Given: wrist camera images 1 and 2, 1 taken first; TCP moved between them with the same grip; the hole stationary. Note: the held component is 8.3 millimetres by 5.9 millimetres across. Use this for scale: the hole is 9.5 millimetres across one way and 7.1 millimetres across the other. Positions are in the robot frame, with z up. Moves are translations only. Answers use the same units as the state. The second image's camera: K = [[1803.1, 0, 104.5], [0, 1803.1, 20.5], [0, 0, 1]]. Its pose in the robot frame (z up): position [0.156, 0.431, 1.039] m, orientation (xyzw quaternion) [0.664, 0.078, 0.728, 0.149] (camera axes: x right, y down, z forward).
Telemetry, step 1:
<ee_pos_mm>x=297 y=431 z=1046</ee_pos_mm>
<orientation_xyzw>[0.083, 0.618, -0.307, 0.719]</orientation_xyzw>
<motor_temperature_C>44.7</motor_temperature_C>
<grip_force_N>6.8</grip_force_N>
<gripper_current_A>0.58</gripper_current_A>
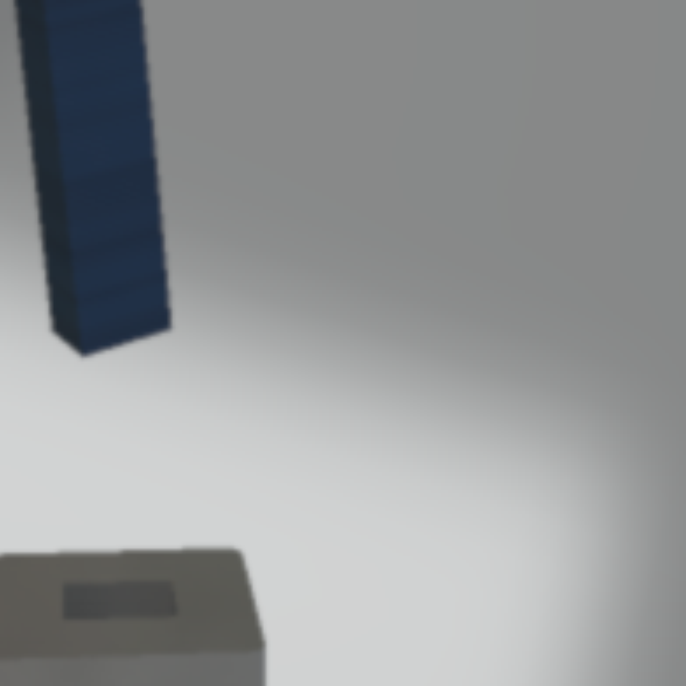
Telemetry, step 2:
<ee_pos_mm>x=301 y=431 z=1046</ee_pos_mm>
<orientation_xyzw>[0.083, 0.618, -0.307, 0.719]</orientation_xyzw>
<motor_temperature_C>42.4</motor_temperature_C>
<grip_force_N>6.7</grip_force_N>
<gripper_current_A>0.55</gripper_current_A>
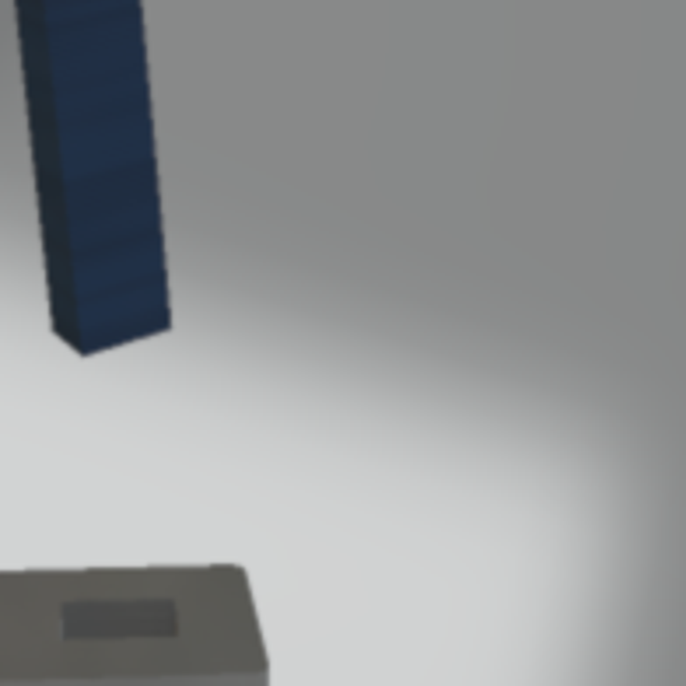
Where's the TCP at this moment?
x=301 y=431 z=1046
